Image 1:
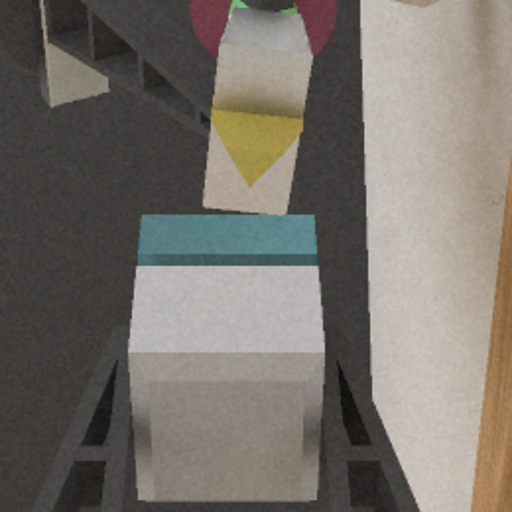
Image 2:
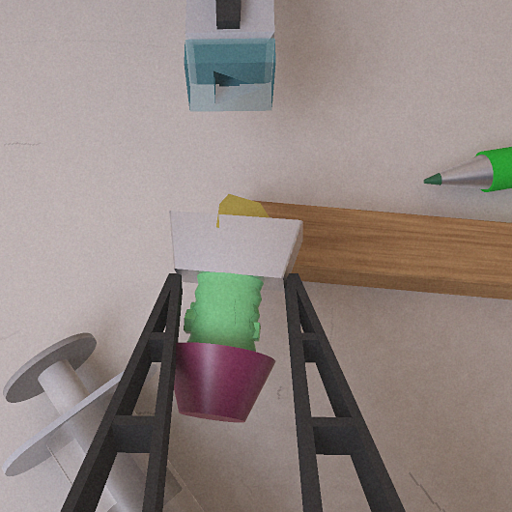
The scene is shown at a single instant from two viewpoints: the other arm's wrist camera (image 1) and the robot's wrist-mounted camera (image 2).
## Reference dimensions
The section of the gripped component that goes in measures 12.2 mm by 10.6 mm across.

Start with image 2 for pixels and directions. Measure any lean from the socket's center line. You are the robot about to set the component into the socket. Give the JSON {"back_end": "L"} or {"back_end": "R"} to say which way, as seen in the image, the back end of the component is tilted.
{"back_end": "L"}
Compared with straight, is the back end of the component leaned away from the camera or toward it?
Away from the camera
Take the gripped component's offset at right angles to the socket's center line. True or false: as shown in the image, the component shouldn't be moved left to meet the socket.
False
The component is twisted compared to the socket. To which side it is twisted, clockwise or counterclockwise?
Counterclockwise
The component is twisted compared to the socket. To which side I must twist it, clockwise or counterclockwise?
Clockwise
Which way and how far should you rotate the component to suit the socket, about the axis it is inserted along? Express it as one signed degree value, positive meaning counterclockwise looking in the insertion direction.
-5.6°
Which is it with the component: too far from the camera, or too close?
Too far from the camera, 3 mm.
